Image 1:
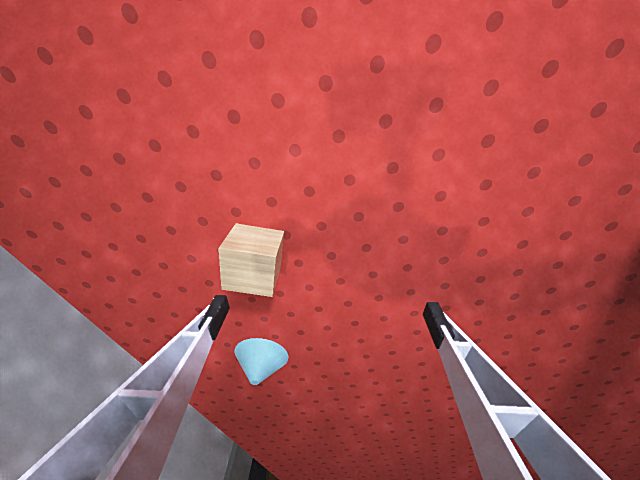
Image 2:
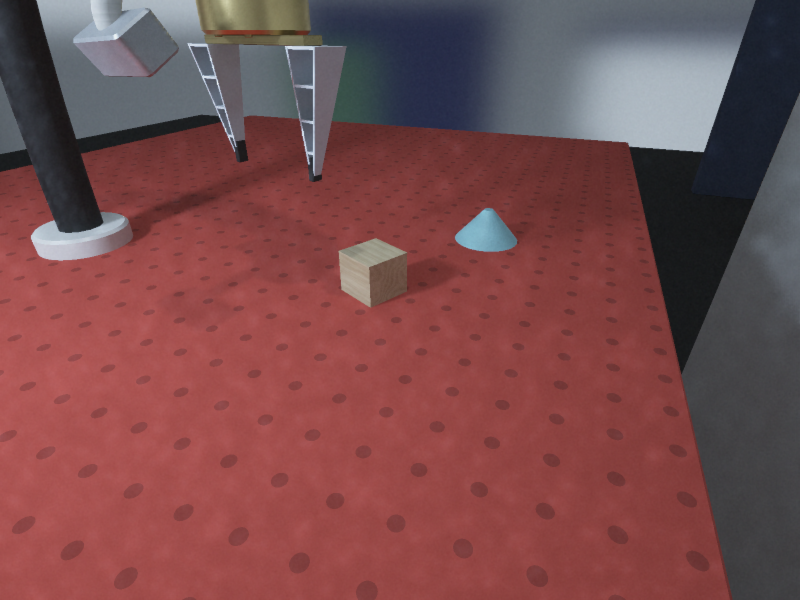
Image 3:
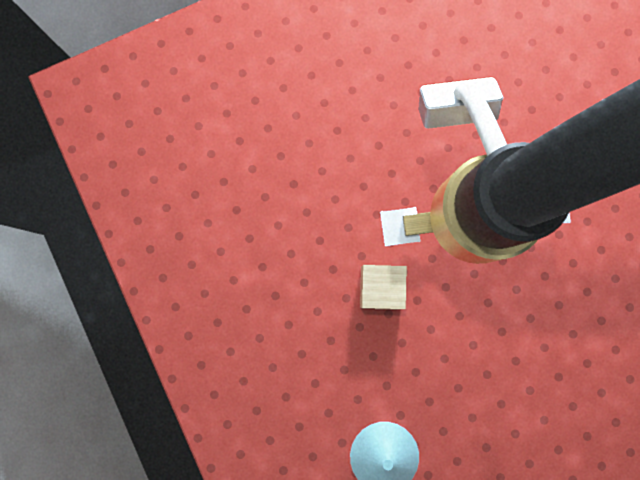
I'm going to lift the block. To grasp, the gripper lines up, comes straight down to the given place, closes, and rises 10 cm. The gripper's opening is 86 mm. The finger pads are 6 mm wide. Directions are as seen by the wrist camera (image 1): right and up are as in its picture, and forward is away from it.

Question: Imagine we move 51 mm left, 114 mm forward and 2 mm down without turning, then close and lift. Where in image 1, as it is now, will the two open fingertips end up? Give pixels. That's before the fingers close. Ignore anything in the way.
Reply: (219, 271) and (313, 274)

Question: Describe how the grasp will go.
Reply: It's held firmly, and lifts cleanly.
